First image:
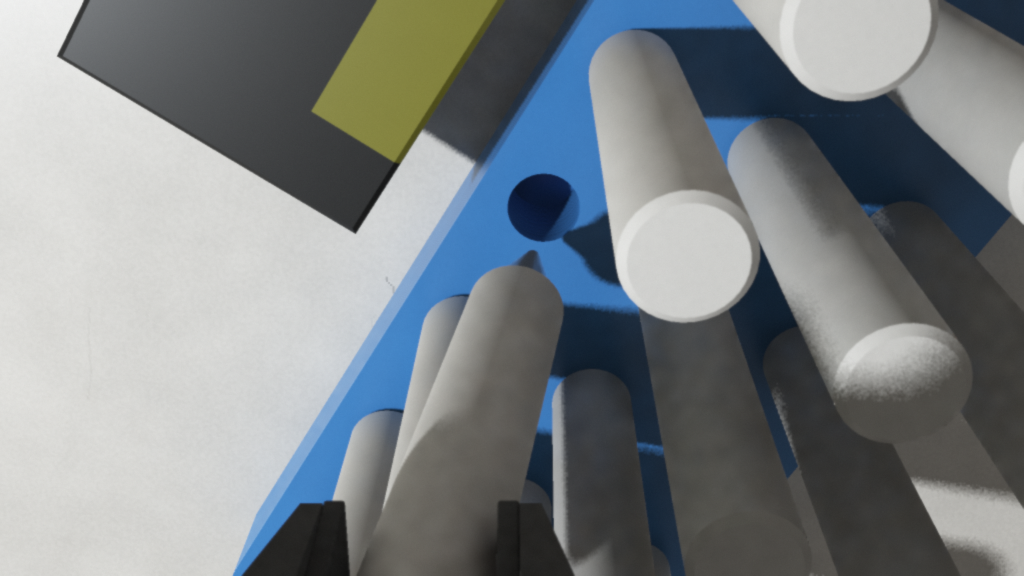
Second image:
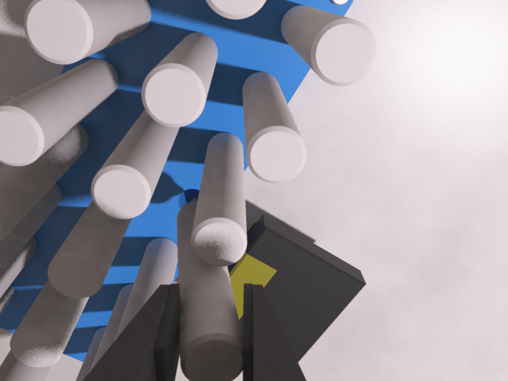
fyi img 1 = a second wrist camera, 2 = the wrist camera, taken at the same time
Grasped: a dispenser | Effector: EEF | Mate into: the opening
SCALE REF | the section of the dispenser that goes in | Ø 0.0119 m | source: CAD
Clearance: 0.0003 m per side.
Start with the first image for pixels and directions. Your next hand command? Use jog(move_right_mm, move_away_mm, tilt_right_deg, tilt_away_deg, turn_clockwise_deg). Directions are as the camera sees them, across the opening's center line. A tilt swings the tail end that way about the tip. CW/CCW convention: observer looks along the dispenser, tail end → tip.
jog(1.8, -4.9, 7, -2, 0)
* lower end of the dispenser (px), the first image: (532, 256)
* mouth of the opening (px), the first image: (543, 208)
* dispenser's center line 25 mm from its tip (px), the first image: (509, 328)
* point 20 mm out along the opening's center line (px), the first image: (543, 253)
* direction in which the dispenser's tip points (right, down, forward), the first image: [0.15, -0.44, 0.88]
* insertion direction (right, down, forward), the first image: [0.03, -0.41, 0.91]
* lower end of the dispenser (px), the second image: (194, 200)
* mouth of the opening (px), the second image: (192, 202)
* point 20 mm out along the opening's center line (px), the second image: (188, 223)
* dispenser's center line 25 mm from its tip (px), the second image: (197, 226)
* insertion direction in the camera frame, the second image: [-0.03, -0.39, 0.92]
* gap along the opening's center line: 10 mm
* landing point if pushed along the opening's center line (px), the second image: (196, 191)
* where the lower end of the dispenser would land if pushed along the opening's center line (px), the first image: (533, 234)
